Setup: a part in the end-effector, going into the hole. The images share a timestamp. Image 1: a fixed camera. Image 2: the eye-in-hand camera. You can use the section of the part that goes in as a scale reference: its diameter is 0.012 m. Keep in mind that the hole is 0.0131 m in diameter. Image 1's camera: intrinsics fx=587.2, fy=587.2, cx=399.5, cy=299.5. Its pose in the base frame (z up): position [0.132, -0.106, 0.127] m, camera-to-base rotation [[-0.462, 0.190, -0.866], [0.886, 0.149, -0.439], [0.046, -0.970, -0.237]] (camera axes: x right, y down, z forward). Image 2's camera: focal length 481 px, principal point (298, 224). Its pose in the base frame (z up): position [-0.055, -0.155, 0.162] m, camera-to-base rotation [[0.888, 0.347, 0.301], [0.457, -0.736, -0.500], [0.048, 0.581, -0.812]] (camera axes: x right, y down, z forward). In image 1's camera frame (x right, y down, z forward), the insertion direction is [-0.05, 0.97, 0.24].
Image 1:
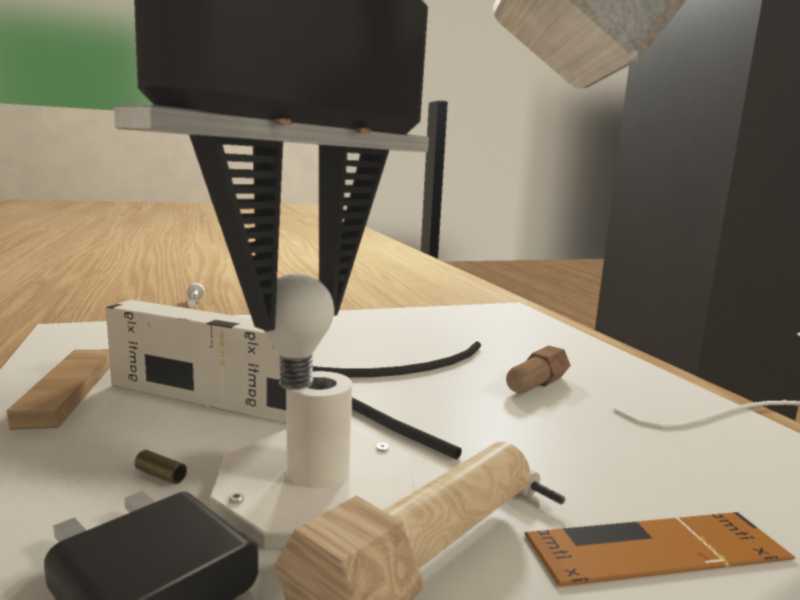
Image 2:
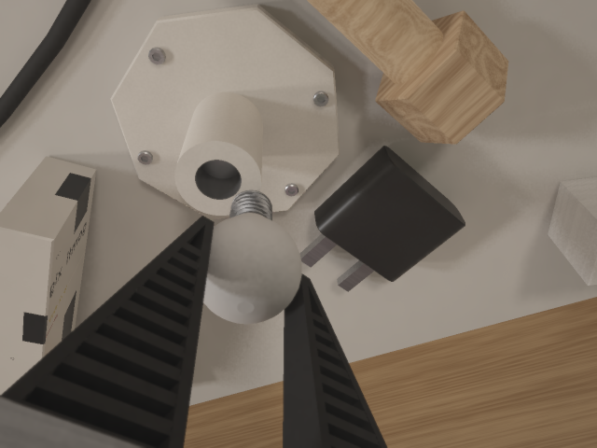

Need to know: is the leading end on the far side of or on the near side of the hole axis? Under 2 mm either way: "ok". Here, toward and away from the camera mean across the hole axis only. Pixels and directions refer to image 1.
near side
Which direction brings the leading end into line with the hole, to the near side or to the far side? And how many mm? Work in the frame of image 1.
far side, 8 mm
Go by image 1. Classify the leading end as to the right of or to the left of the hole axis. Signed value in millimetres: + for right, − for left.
-9
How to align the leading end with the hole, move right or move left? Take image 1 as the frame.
right
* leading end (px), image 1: (295, 384)
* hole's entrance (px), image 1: (319, 383)
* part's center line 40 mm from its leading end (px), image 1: (296, 274)
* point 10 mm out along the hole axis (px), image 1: (320, 357)
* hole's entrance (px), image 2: (218, 180)
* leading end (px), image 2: (251, 206)
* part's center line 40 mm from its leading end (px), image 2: (245, 307)
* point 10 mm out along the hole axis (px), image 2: (215, 199)
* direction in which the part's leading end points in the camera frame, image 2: [-0.05, -0.58, 0.81]
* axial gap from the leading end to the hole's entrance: 3 mm
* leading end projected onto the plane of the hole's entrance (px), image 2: (252, 201)
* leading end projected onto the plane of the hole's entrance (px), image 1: (295, 391)
